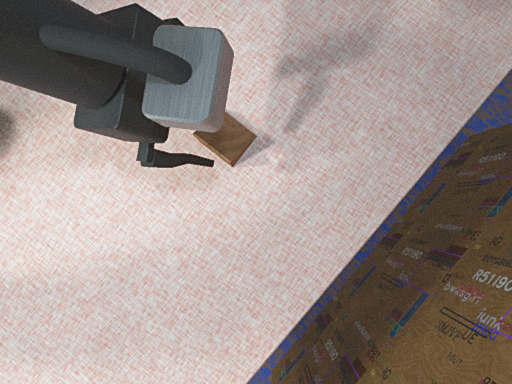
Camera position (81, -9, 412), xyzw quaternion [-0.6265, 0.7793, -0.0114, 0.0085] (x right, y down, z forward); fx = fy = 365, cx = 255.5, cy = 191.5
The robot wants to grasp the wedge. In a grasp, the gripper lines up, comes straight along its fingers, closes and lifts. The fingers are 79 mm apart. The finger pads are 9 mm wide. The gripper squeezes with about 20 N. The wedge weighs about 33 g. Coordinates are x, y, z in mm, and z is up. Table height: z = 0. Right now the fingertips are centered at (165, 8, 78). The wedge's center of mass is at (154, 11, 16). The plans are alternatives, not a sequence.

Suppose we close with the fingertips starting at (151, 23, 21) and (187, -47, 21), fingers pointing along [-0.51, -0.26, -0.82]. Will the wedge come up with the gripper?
No.

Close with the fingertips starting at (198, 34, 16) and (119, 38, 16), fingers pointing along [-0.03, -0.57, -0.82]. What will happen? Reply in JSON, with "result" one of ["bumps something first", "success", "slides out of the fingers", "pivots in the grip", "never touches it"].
{"result": "slides out of the fingers"}
